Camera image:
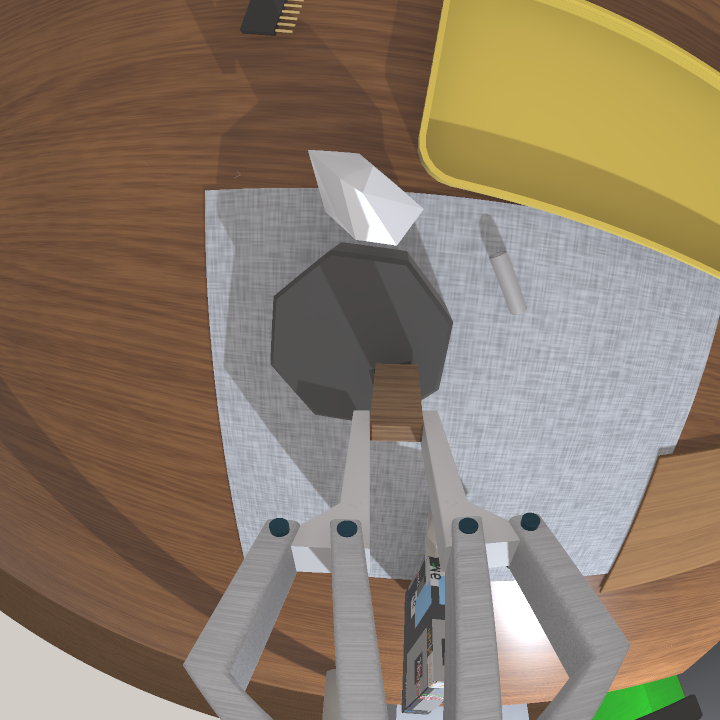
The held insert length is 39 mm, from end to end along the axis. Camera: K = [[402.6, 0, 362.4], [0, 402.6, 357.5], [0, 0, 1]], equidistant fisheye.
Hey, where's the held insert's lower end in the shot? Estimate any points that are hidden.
(396, 371)

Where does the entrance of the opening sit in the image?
(391, 374)

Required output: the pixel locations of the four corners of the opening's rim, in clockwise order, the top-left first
(368, 370), (410, 360), (415, 378), (373, 387)

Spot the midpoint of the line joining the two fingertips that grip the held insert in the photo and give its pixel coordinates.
(395, 423)

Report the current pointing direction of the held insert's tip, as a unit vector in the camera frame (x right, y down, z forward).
[0.07, -0.45, 0.89]

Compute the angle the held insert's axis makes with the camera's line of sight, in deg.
28.8°

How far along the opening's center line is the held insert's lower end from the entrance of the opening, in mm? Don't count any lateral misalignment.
1.6 mm

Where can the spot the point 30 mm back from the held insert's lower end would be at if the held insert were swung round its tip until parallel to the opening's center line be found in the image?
(395, 409)

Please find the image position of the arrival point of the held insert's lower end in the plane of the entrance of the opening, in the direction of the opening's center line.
(396, 369)

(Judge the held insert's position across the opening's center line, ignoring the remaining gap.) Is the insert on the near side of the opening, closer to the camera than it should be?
Yes

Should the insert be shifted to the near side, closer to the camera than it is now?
No

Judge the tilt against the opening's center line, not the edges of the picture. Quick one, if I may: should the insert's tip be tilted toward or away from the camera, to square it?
Away

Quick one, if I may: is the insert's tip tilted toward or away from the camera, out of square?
Toward

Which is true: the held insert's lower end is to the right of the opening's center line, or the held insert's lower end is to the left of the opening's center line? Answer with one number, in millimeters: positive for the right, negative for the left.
1.7

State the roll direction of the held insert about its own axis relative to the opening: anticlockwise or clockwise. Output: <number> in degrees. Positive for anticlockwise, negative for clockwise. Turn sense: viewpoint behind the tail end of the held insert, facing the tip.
-15.4

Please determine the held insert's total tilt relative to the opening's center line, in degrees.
5.0°
